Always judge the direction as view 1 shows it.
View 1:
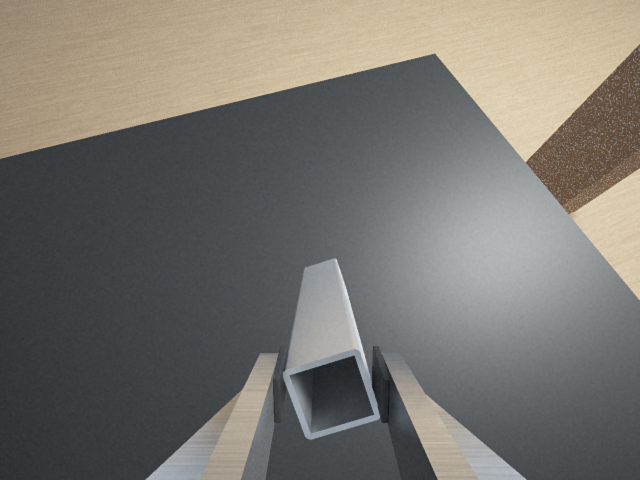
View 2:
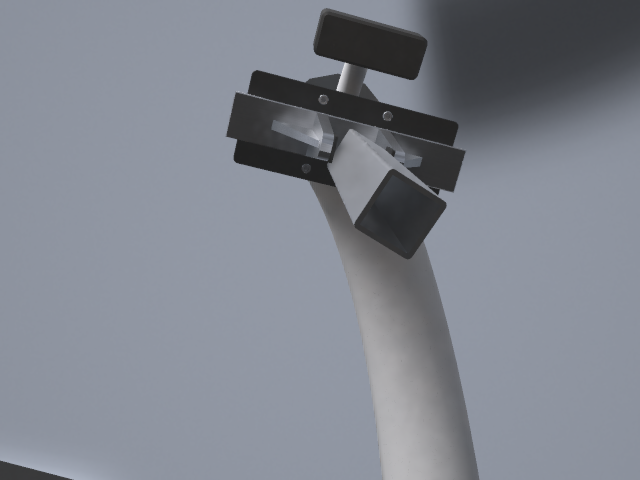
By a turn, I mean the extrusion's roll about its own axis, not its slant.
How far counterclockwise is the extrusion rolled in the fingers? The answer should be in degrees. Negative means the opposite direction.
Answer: 18
